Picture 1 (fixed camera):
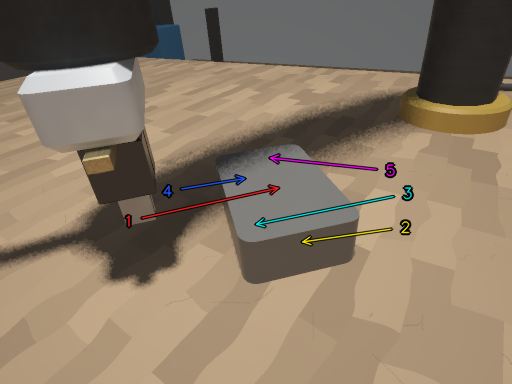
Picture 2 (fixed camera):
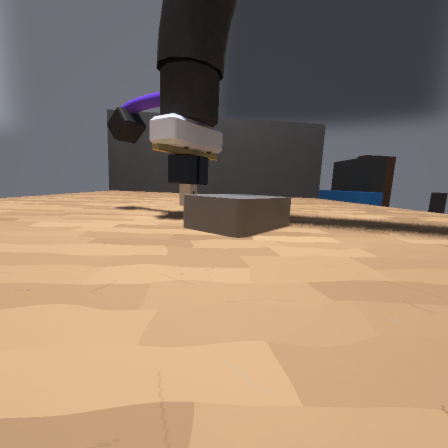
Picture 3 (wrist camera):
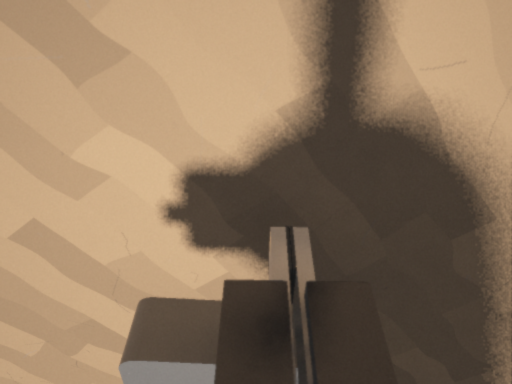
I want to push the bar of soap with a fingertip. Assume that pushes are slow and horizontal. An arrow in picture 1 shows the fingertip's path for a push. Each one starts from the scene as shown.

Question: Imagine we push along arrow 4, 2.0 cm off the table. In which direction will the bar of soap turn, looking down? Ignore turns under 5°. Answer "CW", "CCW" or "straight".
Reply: CW

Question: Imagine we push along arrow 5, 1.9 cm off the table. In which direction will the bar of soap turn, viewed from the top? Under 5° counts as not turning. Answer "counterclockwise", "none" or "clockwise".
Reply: counterclockwise
